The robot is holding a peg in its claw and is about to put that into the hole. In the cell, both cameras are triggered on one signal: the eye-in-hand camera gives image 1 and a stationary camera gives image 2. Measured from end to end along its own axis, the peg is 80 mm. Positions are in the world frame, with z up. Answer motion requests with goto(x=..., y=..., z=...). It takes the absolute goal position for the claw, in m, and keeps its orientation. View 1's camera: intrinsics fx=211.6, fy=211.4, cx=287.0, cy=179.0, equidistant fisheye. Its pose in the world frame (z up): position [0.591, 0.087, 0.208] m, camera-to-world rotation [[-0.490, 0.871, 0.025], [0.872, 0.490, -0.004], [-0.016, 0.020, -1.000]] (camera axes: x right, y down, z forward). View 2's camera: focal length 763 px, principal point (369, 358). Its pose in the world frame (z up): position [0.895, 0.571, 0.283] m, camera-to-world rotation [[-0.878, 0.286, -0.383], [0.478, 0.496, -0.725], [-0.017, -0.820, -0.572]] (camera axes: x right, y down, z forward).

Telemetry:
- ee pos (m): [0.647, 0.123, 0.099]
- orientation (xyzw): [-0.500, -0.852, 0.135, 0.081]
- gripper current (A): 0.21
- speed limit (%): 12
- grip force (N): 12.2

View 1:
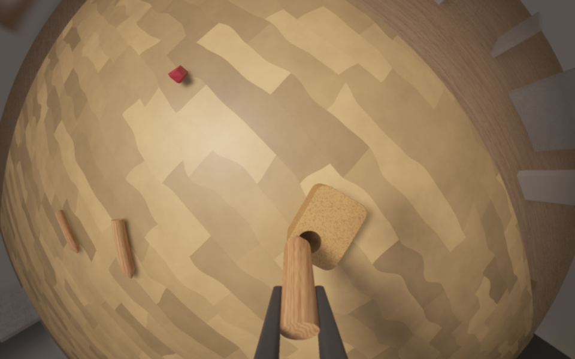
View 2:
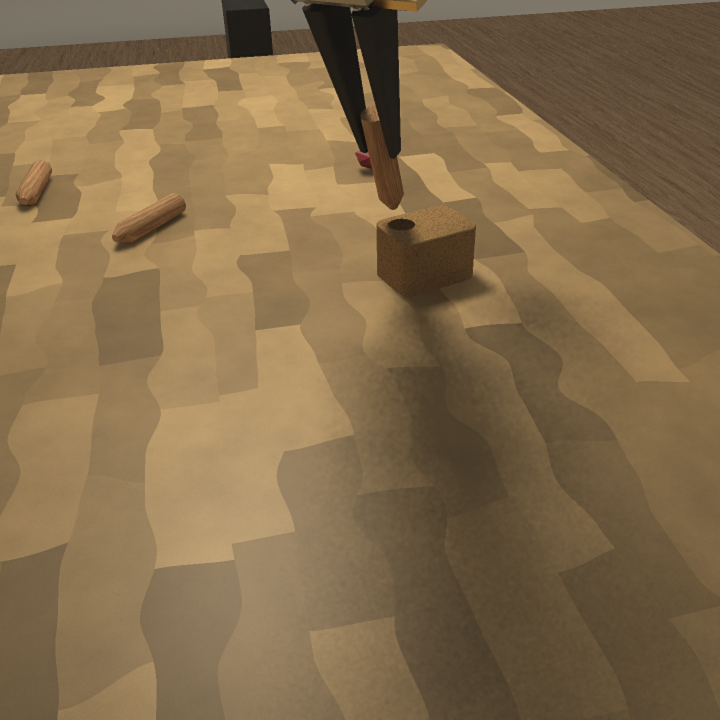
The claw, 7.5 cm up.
goto(x=0.647, y=0.123, z=0.174)
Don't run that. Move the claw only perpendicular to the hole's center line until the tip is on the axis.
goto(x=0.647, y=0.135, z=0.099)
